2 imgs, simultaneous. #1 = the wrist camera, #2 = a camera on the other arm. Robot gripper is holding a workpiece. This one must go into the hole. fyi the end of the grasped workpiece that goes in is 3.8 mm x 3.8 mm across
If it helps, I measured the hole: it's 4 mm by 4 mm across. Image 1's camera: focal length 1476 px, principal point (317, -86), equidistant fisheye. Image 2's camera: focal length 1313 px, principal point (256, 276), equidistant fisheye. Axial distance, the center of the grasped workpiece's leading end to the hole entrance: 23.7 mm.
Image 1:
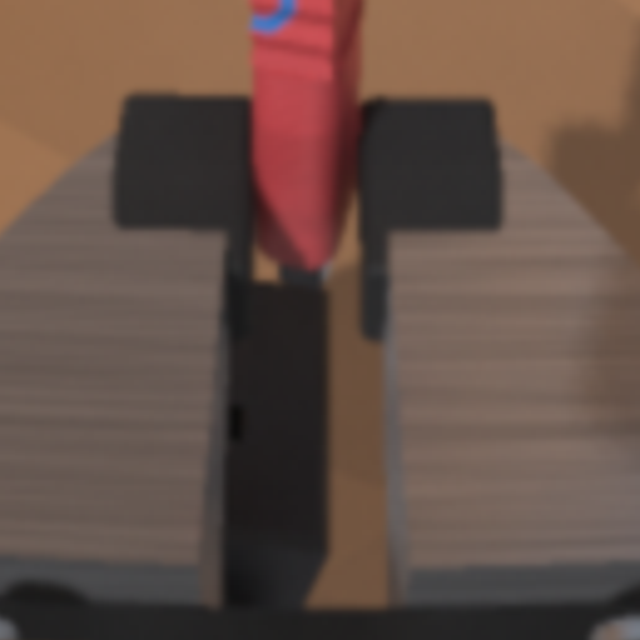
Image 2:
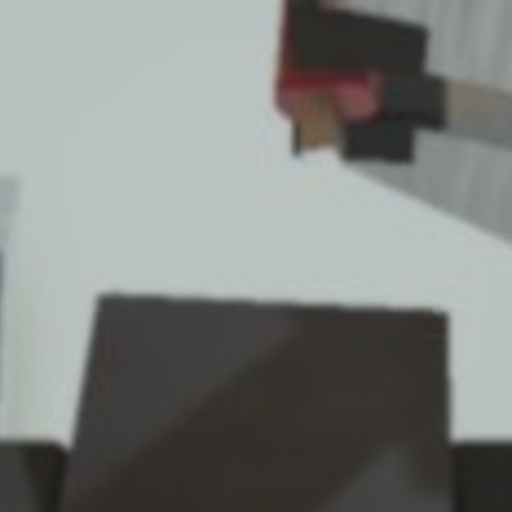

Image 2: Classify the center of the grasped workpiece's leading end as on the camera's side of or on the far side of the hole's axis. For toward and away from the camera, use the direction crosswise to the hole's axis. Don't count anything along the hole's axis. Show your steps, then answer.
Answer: Image 2: tip at (320, 159), hole at (310, 332)
Image 1: tip at (306, 269), hole at (223, 421)
Let g be the gap along the axis, d the offset away from image 2's camera, and s the offset to the right in image 2
s ≈ 0.0 mm
In image 2 it looks 17.9 mm out along the axis: 0.82 g - 0.57 d = 17.9
In image 1 it looks 2.8 mm across the axis (right is positive): 0.97 d + 0.23 s = 2.8
Solving: g = 23.8 mm, d = 2.9 mm
=> far side
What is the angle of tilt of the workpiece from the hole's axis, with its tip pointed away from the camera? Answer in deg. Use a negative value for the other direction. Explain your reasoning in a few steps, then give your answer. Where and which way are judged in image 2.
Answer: Tip at (320, 159)
10 mm back along its center line: (326, 79)
If it were straight, that would be at (325, 90)
The difference has a component of 13.4 px towards the camera
At about 6.55 px/mm, that's 13.4 / 6.55 = 2.0 mm
Its rear end leans asin(2.0 / 10) = 12° that way, so its tip points away from the camera
=> 12
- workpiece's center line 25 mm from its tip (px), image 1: (308, 43)
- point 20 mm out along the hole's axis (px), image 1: (264, 292)
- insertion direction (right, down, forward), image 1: [-0.22, 0.78, 0.58]
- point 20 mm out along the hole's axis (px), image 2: (320, 167)
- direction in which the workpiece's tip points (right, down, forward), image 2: [-0.08, 0.90, -0.42]
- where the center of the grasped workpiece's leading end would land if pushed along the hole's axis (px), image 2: (308, 349)
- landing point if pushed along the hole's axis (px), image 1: (253, 424)
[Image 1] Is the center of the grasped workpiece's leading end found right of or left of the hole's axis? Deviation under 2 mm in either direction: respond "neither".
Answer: right
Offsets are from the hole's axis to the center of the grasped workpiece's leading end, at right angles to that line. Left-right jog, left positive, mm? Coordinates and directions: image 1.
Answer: 2.8 mm
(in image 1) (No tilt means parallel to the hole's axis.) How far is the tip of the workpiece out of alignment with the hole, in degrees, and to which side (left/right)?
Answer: 11 degrees, right
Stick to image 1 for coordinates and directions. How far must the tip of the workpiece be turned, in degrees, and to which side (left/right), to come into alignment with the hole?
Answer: 11 degrees, left
